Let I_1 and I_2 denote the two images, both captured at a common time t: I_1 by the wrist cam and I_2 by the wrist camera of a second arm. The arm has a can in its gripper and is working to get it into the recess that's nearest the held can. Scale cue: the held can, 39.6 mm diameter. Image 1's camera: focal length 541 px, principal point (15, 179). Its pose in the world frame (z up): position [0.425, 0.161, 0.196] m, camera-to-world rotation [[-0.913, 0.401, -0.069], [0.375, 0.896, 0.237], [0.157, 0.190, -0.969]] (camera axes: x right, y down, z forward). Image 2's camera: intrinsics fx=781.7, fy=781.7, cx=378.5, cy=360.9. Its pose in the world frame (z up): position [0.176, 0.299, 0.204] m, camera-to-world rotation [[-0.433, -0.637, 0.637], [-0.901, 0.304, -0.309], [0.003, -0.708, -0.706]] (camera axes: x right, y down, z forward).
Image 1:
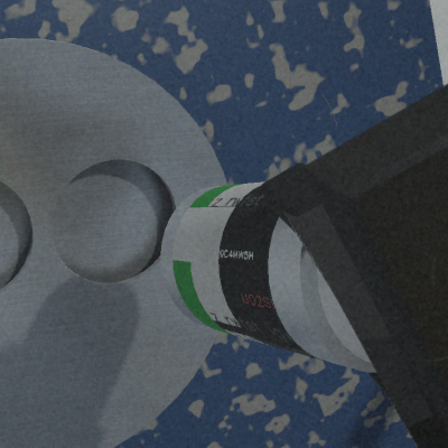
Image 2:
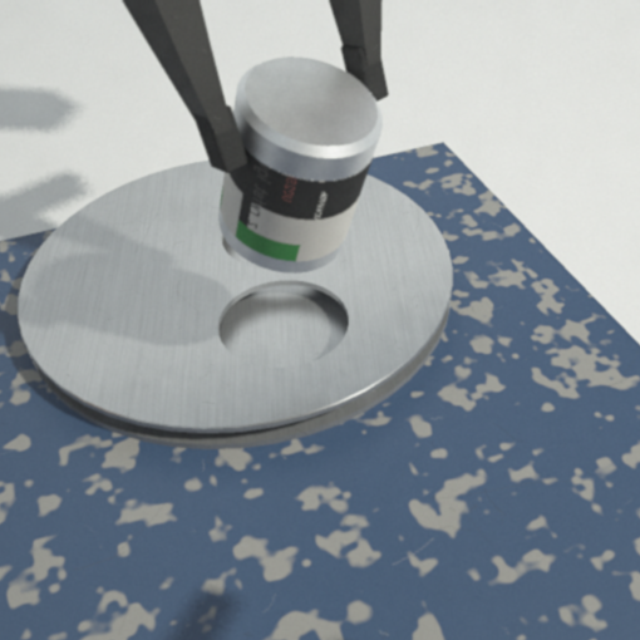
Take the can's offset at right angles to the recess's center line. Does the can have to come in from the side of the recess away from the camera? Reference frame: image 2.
No
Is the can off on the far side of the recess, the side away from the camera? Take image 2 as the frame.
No
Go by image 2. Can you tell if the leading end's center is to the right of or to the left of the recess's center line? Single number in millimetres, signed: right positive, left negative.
2.7
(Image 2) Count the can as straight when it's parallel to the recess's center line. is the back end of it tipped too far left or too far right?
right
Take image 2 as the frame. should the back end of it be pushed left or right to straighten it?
left
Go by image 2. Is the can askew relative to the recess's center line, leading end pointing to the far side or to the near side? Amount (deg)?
Far side, 12 deg
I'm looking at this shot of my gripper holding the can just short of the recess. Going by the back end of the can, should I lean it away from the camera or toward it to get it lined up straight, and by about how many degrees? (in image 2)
Away from the camera, 12°
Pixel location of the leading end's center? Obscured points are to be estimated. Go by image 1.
(216, 256)
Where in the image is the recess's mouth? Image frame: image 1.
(115, 223)
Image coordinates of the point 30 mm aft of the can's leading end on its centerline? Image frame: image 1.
(304, 264)
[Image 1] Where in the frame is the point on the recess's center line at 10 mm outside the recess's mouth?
(124, 231)
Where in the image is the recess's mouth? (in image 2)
(283, 321)
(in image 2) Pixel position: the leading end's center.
(281, 228)
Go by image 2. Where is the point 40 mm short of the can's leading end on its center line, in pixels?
(306, 127)
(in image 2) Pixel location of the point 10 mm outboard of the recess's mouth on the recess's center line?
(281, 300)
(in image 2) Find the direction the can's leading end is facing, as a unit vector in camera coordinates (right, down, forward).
[-0.26, 0.55, 0.79]
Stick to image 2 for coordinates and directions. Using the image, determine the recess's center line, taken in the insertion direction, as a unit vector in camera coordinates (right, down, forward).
[0.00, 0.71, 0.71]
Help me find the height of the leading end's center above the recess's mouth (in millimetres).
49.8 mm
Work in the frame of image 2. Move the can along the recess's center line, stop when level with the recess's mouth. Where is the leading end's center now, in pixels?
(293, 343)
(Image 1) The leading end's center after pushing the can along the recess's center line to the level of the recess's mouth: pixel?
(147, 212)
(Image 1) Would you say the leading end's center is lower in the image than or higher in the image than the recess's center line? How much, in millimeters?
Higher, 3.8 mm
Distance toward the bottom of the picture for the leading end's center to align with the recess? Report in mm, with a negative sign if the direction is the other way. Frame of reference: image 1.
3.8
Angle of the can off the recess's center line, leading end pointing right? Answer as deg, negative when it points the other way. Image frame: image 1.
-11
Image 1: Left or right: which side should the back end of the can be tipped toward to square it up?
Left
